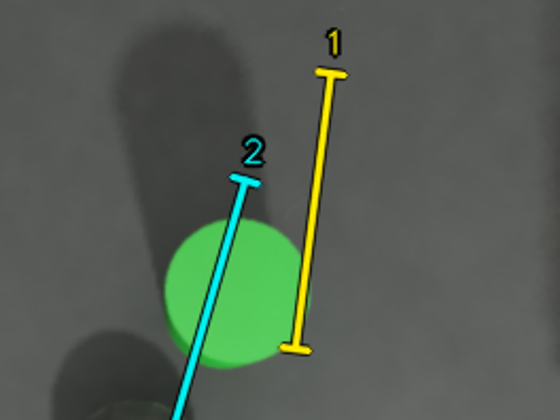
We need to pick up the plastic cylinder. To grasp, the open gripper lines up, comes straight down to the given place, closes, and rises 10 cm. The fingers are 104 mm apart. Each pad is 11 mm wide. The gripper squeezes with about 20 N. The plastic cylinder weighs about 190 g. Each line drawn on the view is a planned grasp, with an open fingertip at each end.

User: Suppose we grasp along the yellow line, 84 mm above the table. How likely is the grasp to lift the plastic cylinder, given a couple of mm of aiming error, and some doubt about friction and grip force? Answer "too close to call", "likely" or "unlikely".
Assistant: unlikely
